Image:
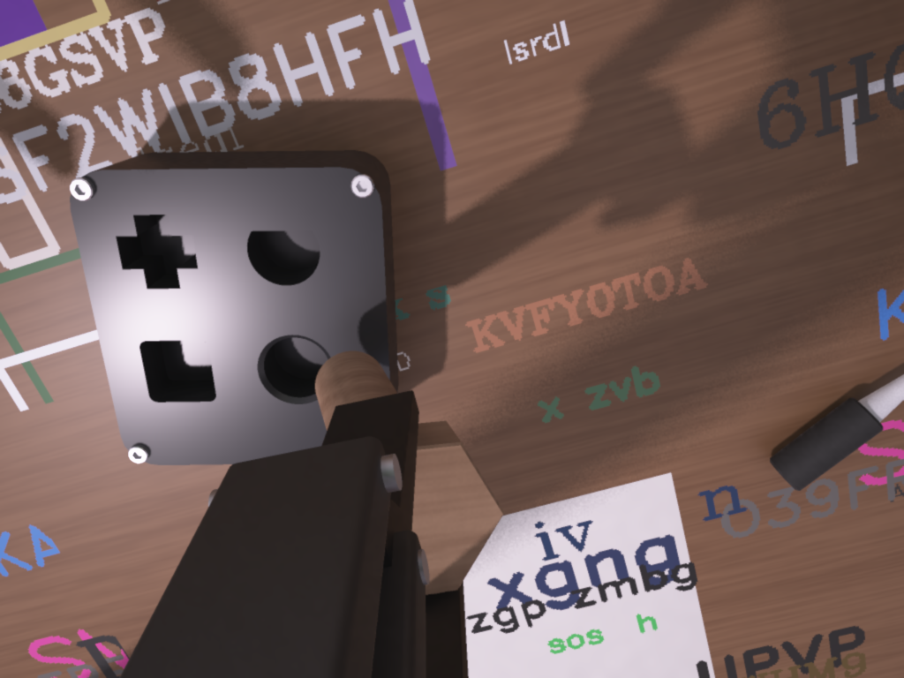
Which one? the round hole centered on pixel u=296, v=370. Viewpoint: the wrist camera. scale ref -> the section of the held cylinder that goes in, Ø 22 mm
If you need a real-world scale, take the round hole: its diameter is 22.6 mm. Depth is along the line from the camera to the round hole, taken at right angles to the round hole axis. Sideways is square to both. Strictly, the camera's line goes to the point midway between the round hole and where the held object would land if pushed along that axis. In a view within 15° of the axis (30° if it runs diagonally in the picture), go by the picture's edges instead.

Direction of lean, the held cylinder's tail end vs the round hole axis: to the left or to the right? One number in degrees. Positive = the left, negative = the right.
-12
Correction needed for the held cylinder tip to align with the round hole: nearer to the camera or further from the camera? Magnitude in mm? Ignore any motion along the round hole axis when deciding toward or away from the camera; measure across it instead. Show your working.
Tip at (350, 384), round hole at (296, 370)
Gap along the axis ≈ 19.8 mm
Pushed straight in, it lands at (357, 358)
Its miss has a component of 31.3 px nearer to the camera
Scale that way ≈ 2.66 px/mm
Offset = 31.3 / 2.66 = 11.8 mm
Answer: Further, 11.8 mm
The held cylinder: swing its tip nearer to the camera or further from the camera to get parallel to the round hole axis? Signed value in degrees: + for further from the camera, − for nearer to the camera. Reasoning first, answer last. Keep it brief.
Tip at (350, 384)
50 mm back along its center line: (380, 451)
If it were straight, that would be at (326, 474)
The difference has a component of 34.1 px nearer to the camera
At about 3.5 px/mm, that's 34.1 / 3.5 = 9.7 mm
Its tail end leans asin(9.7 / 50) = 11° that way, so its tip points further from the camera
Answer: -11
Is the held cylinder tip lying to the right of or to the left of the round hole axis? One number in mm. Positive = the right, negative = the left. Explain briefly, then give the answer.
Tip at (350, 384), round hole at (296, 370)
Gap along the axis ≈ 19.8 mm
Pushed straight in, it lands at (357, 358)
Its miss has a component of 54.2 px to the right
Scale that way ≈ 2.98 px/mm
Offset = 54.2 / 2.98 = 18.2 mm
Answer: +18.2
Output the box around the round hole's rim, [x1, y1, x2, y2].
[262, 339, 329, 399]
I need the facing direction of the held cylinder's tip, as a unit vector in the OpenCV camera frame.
[-0.27, -0.28, 0.92]
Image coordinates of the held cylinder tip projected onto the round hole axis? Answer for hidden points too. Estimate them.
(283, 397)
